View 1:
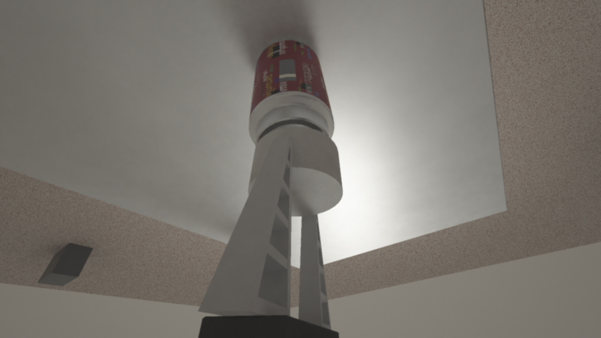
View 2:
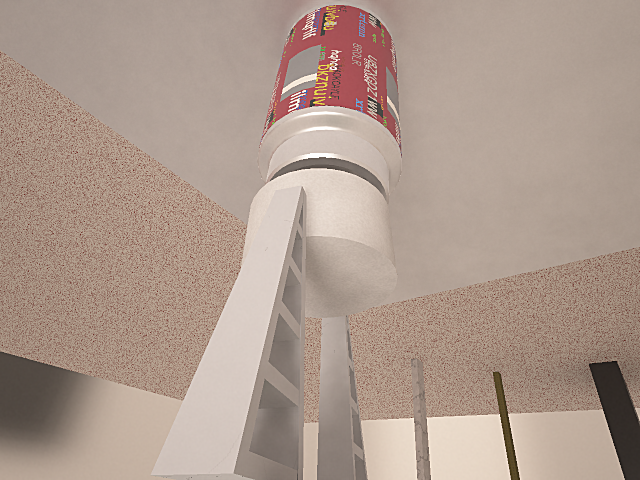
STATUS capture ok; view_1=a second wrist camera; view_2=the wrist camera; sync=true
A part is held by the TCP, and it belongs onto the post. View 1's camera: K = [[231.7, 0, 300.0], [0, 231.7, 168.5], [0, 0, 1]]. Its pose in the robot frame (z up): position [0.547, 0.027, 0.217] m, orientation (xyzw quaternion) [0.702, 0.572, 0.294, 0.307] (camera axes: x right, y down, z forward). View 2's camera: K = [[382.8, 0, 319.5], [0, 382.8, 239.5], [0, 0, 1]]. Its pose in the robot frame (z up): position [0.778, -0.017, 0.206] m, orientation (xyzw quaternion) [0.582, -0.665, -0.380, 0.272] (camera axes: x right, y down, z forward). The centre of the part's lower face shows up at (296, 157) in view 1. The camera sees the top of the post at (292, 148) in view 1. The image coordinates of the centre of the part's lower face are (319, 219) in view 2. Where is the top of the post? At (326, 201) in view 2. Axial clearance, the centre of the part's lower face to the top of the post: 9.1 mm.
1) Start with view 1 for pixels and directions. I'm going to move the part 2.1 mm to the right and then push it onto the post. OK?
No. That move goes the wrong way. Swing the part's back end 4° to the right and 3° nearer to the camera, pivoting on its leading end. Move the part 2.1 mm to the left. Then guide it straight on.

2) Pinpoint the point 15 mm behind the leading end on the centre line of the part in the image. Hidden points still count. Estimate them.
(296, 175)

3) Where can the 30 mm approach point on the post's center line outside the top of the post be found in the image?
(294, 183)

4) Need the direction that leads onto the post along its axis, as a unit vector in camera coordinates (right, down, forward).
[-0.06, -0.77, 0.64]

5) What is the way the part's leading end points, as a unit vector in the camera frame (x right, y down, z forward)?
[0.01, -0.80, 0.60]

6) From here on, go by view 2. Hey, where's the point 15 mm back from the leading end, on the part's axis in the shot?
(318, 250)

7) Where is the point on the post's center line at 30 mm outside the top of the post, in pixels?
(320, 263)

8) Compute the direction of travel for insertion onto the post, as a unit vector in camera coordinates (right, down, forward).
[0.08, -0.82, 0.56]

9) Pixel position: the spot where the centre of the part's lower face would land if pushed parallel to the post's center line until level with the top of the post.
(321, 202)

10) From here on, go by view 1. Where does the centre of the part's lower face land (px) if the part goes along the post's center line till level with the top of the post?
(295, 147)
